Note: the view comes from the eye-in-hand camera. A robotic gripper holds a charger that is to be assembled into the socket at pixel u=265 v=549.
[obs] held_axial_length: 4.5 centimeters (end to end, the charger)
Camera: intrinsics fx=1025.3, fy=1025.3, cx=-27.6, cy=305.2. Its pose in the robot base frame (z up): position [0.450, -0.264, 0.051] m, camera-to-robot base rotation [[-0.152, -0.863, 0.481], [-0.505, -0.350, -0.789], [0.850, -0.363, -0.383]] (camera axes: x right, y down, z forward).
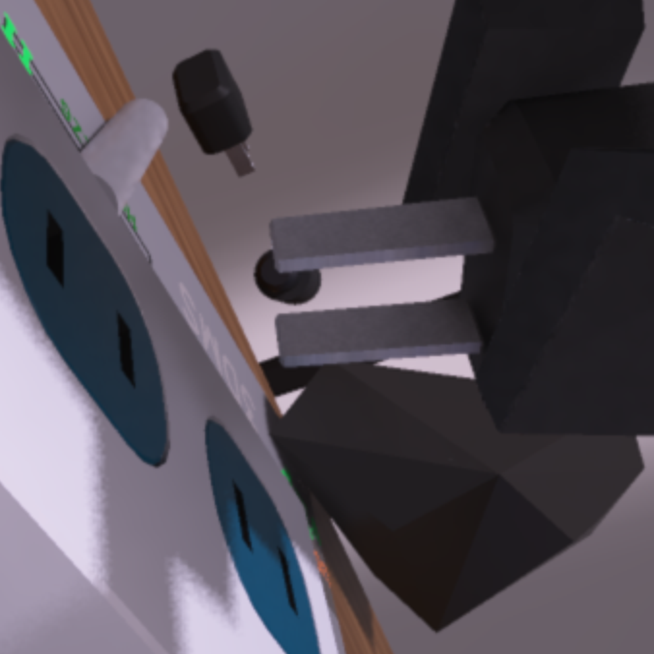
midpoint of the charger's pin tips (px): x=274, y=294
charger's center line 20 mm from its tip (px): x=494, y=275
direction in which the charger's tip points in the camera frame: [-0.97, 0.09, 0.24]
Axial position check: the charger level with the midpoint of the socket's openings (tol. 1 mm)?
no
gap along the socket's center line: 11.0 mm
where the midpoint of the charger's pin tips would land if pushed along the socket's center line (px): x=172, y=333
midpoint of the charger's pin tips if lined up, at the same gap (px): x=371, y=519
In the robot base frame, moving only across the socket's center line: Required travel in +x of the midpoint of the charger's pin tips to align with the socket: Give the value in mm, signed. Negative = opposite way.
-20.5
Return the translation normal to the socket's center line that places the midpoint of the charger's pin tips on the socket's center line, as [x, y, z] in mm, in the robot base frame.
[-20.5, -13.4, 0.0]
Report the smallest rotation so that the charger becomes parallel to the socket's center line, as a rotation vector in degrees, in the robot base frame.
[-15, 11, 0]
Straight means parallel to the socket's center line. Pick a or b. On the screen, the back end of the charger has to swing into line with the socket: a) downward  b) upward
b
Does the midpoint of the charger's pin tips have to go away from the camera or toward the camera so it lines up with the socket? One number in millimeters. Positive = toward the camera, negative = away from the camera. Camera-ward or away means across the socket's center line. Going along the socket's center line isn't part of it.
-5.9
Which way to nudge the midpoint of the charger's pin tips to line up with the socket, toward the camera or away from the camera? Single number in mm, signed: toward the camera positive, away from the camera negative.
-5.9
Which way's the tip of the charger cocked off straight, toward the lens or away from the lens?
Toward
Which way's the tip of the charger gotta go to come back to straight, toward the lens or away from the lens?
Away
